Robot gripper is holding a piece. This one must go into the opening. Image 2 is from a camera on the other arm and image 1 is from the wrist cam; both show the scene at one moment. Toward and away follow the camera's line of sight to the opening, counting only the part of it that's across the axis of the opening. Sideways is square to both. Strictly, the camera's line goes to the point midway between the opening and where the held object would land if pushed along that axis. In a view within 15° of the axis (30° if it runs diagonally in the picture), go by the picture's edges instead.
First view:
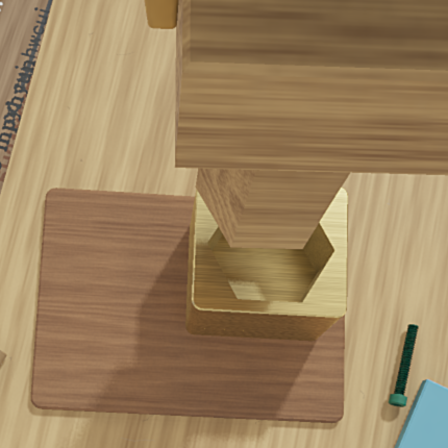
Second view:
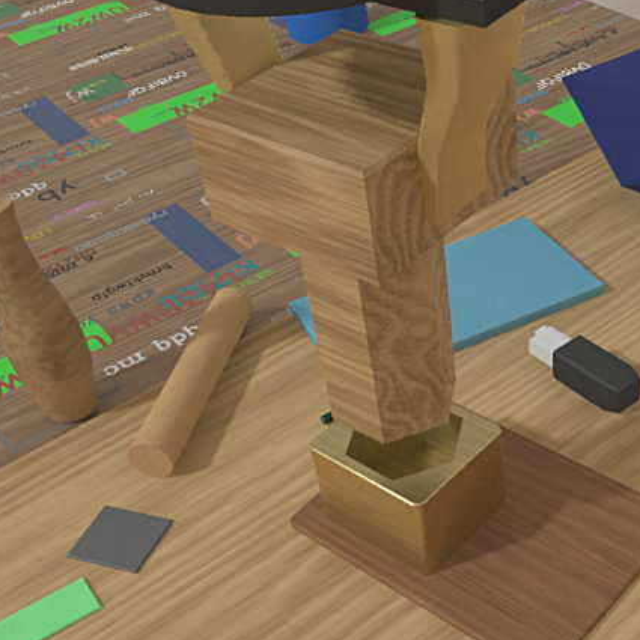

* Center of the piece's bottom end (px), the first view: (266, 189)
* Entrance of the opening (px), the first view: (271, 246)
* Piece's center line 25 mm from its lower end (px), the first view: (283, 143)
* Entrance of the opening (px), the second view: (404, 436)
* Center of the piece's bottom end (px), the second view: (395, 398)
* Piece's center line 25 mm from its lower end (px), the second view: (385, 331)
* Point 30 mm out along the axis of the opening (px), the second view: (393, 363)
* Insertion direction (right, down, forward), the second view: [0.08, 0.70, 0.71]
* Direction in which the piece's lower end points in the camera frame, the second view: [0.07, 0.70, 0.71]
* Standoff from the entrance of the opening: 24.2 mm
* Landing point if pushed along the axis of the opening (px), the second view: (404, 456)
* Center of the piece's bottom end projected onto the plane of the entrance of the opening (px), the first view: (252, 223)
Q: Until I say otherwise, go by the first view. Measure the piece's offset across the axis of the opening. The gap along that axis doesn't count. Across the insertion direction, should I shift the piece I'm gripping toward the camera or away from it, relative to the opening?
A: I should shift it toward the camera.
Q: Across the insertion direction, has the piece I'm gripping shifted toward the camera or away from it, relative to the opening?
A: It has shifted away from the camera.
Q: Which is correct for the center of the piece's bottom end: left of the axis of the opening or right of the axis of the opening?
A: Left
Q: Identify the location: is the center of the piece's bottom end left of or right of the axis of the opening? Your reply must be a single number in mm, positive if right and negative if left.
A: -8.4
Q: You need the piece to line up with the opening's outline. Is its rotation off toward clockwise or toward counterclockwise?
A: It's off toward counterclockwise.
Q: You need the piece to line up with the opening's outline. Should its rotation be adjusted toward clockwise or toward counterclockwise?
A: It should be adjusted toward clockwise.
